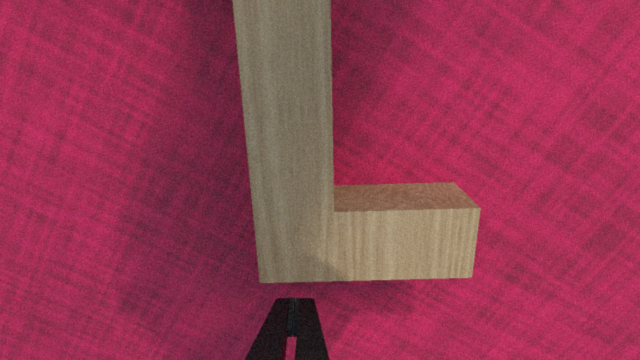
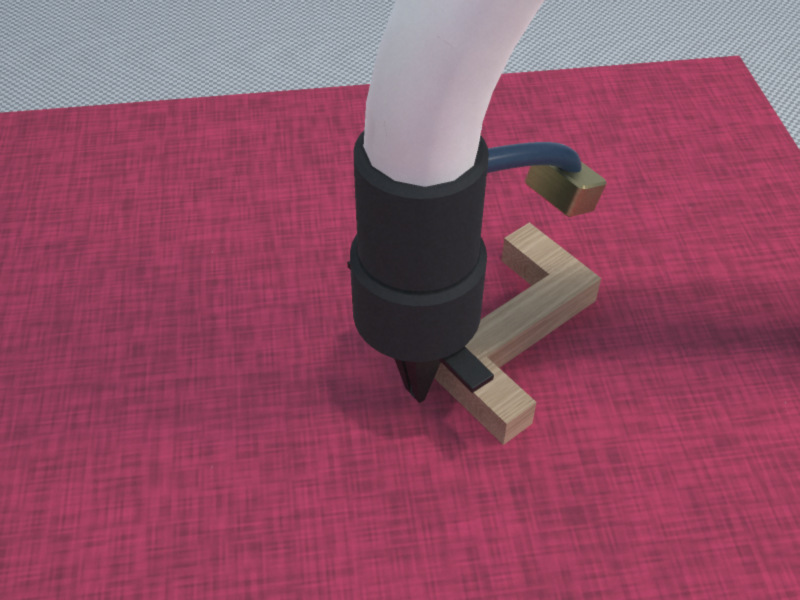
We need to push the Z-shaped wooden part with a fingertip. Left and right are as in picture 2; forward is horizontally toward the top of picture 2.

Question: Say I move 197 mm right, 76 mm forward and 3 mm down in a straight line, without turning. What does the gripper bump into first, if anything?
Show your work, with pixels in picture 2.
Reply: Path of the gripper's tip: (414, 395) to (668, 316)
Height above the table: 6 mm to 3 mm
After 19 mm, a finger hits the Z-shaped wooden part at (437, 357).
Answer: The Z-shaped wooden part
